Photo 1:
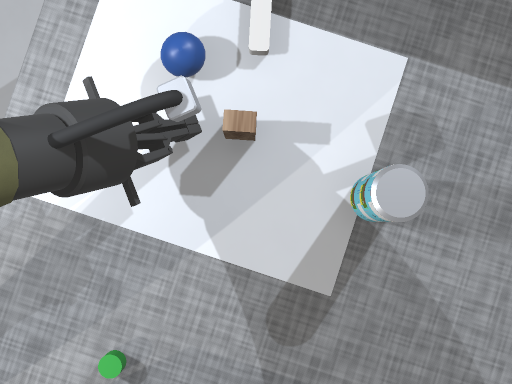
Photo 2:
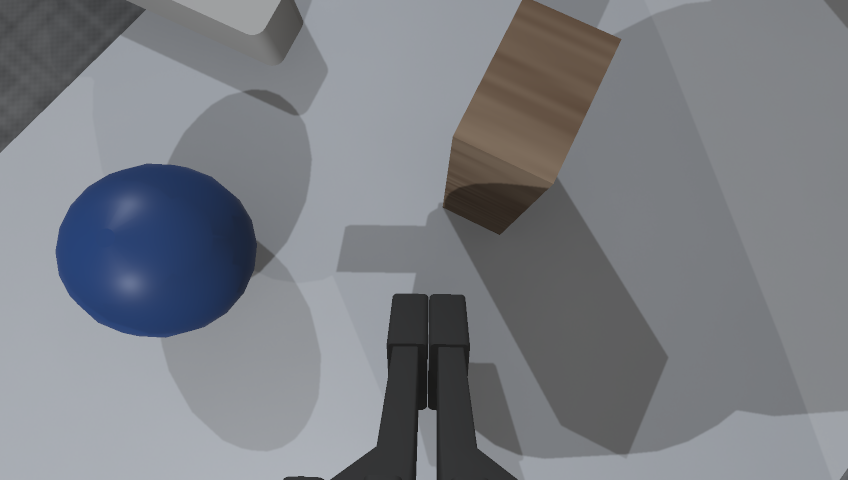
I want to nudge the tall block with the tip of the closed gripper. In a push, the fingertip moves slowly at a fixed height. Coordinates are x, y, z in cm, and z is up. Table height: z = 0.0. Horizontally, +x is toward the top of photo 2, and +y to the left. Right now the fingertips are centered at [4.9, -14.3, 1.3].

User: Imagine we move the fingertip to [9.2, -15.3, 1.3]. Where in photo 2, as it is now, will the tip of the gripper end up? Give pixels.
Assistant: [459, 187]

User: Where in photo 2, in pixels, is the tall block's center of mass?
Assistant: [508, 145]

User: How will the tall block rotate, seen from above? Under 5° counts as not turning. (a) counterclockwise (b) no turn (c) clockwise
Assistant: c
